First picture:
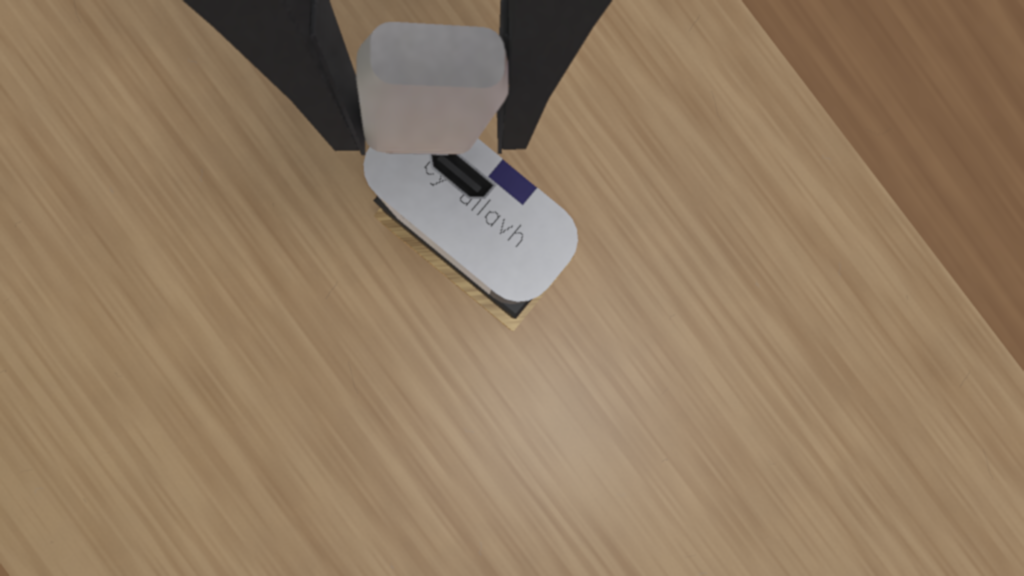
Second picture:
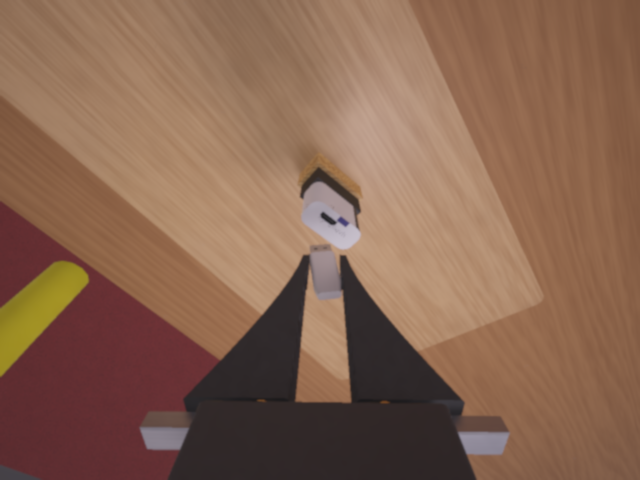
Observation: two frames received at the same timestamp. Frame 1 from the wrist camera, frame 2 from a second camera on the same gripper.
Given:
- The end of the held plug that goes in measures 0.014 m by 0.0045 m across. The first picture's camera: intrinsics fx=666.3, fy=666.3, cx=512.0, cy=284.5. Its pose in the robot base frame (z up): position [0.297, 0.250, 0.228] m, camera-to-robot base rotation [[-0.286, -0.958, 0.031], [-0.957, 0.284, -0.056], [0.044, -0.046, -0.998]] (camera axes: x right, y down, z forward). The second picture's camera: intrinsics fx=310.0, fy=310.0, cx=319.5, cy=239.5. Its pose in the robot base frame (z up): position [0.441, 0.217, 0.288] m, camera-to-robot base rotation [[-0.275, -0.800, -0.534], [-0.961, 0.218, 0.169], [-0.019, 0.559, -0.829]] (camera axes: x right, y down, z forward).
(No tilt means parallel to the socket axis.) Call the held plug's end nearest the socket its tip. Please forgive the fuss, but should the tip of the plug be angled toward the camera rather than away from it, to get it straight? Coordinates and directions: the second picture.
No
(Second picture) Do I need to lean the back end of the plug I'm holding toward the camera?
Yes.
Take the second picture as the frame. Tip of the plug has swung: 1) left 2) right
1
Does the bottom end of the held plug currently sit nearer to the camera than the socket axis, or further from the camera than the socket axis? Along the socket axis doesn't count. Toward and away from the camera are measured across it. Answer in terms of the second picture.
Further
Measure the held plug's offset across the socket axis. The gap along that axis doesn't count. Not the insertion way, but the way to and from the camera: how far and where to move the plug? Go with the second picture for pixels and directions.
2.0 mm closer to the camera
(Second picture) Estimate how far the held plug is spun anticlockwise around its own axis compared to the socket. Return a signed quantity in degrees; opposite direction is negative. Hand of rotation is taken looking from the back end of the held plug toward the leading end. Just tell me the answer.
41
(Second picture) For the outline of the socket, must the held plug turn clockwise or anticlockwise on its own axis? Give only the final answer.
Clockwise
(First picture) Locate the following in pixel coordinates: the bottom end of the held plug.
(417, 140)
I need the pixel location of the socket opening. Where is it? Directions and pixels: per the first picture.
(459, 172)
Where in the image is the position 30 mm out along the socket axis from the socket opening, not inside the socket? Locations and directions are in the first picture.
(452, 134)
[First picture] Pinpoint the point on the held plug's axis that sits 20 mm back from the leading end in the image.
(424, 111)
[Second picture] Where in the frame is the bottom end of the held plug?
(319, 247)
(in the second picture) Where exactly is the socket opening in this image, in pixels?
(328, 219)
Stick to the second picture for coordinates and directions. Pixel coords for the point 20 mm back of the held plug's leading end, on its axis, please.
(323, 267)
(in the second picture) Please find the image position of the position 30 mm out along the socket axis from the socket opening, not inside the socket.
(328, 241)
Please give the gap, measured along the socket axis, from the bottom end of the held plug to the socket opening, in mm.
33.2
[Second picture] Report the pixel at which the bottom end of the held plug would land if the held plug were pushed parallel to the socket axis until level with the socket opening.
(320, 221)
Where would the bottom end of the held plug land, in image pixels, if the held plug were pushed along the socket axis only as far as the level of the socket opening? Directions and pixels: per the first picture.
(432, 181)
